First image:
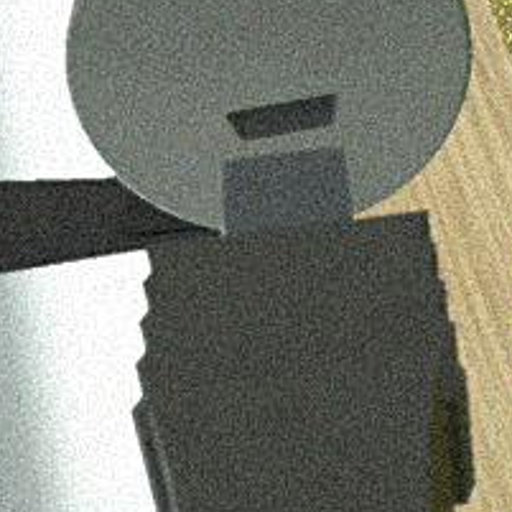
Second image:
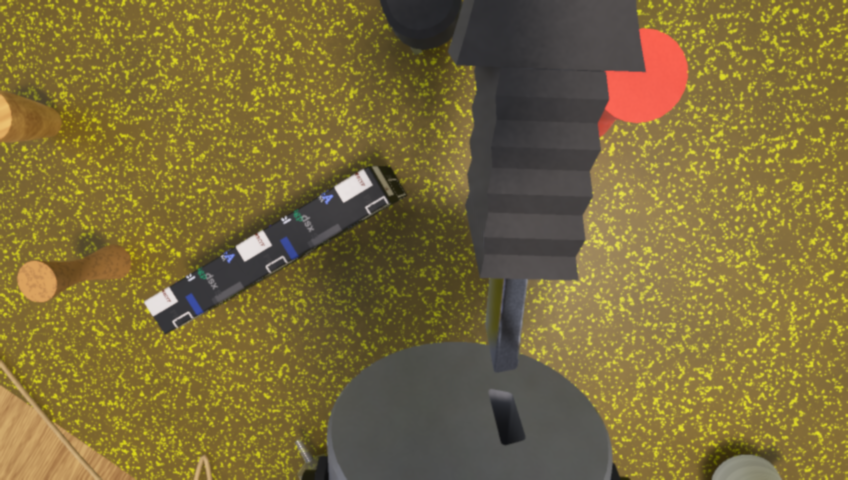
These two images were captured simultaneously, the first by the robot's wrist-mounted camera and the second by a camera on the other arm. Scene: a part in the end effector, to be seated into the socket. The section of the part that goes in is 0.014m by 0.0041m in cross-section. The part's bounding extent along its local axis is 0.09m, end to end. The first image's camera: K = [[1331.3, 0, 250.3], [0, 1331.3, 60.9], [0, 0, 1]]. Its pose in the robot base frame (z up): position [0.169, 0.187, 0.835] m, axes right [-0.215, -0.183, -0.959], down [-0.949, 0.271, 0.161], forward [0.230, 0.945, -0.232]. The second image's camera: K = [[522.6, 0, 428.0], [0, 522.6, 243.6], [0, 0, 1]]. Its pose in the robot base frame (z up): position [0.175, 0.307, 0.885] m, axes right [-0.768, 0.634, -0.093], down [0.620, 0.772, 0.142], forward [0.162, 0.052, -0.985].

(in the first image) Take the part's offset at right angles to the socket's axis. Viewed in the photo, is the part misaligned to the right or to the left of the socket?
Left

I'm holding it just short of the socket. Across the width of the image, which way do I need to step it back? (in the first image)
To the right.

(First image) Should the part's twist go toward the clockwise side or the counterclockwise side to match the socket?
counterclockwise

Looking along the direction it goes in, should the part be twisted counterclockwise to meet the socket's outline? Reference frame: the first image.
Yes.

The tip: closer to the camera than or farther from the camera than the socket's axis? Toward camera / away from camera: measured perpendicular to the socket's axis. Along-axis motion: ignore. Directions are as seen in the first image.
Closer

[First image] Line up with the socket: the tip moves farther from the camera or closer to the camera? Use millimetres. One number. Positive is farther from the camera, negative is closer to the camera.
2.5

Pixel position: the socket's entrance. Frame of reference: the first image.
[286, 118]

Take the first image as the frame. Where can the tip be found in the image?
[284, 167]

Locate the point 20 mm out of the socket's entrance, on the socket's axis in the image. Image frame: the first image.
[293, 209]

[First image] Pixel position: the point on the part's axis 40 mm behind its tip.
[303, 414]

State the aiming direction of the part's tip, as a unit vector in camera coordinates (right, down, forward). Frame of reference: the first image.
[-0.02, -0.48, 0.88]

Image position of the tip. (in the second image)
[500, 348]

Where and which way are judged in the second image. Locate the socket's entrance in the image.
[506, 415]

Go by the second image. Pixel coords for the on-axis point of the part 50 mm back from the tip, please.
[534, 34]

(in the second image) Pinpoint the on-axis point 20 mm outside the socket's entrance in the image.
[517, 322]

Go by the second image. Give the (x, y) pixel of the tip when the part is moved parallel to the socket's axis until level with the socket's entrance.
[493, 416]

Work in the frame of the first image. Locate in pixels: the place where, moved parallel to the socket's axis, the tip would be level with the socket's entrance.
[279, 101]
